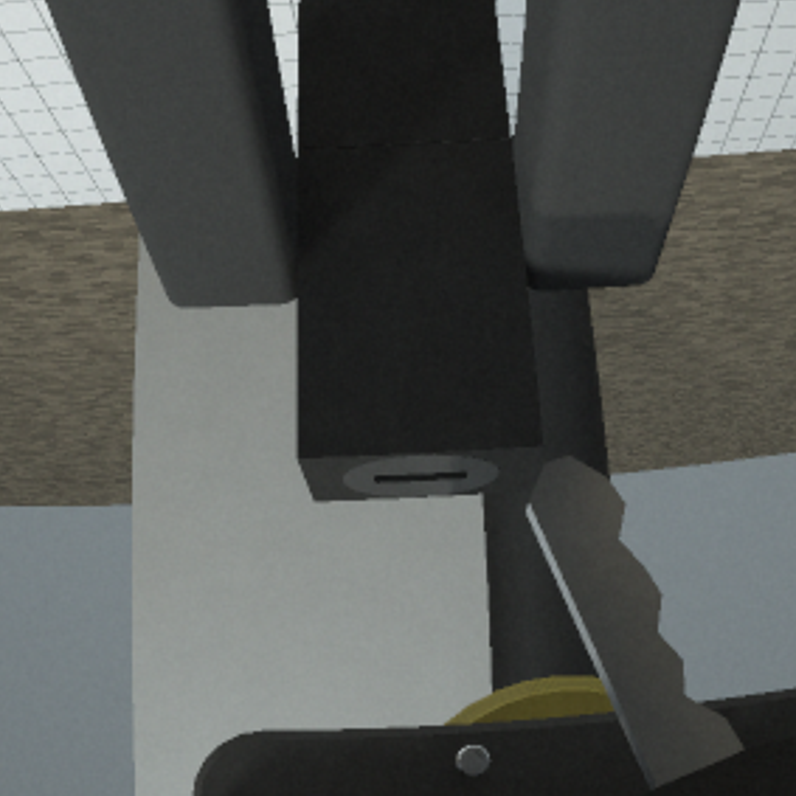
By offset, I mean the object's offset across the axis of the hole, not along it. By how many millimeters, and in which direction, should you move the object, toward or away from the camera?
2.9 mm away from the camera
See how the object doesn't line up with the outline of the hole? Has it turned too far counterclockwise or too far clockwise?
clockwise
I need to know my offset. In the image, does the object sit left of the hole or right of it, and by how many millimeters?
Right of it, 11.5 mm
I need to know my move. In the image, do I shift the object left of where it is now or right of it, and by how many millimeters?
Left of it, 11.5 mm
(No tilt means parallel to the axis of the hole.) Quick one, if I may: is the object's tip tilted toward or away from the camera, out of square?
Away
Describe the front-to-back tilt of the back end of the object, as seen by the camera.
Leaning toward the camera
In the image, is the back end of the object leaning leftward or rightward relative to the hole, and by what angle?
Rightward, 17°
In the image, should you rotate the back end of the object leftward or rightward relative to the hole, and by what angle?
Leftward, 17°
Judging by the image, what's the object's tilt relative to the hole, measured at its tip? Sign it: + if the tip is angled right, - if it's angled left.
-17°
